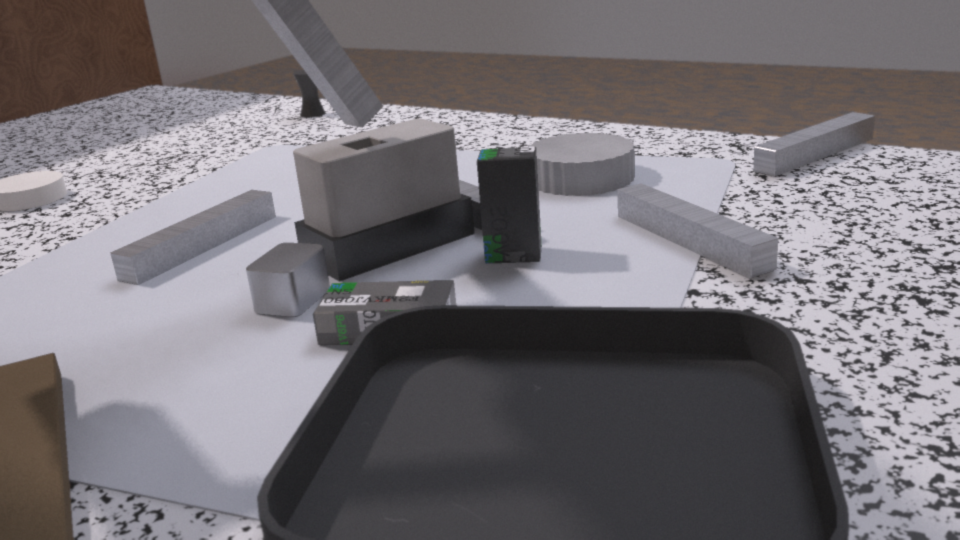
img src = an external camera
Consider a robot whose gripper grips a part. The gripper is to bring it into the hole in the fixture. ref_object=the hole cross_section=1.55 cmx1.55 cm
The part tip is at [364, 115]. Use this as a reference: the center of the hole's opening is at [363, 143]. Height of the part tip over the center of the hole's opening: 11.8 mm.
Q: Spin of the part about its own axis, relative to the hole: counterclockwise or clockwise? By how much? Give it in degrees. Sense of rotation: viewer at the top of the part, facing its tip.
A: 2° counterclockwise

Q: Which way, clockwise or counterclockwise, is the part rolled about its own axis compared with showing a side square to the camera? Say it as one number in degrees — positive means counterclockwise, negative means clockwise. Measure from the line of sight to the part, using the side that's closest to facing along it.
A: 22

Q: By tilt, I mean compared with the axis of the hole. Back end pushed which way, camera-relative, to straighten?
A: Away from the camera.

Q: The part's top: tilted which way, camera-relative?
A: Toward the camera.

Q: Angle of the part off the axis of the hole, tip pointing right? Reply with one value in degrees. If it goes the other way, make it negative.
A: 26

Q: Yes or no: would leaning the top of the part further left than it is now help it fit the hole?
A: no

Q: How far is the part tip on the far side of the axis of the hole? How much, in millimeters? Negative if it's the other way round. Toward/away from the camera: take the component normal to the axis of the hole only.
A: 2.0
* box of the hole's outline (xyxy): [340, 136, 387, 149]
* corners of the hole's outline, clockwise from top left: [340, 144], [369, 136], [387, 142], [357, 149]
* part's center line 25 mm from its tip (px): [332, 72]
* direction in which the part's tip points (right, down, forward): [0.47, 0.66, 0.59]
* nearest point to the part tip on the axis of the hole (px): [360, 117]
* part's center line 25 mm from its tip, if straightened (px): [357, 59]
